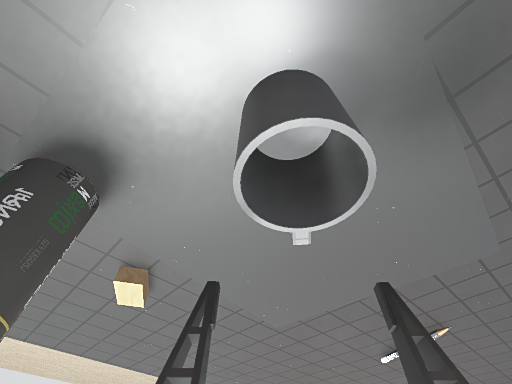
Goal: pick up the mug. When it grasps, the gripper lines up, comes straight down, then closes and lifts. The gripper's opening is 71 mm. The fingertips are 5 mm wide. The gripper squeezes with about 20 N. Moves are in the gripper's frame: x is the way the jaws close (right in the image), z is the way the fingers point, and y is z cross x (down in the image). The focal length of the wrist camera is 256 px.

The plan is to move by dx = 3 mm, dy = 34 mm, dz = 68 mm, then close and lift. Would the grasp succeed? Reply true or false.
false

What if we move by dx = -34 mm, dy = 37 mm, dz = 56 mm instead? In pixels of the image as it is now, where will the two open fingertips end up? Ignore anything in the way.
[188, 241] and [286, 241]

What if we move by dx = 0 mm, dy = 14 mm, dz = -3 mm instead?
[221, 305] and [368, 306]

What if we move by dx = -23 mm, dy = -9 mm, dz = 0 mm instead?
[165, 273] and [326, 274]

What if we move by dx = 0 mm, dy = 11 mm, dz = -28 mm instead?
[214, 362] and [391, 364]
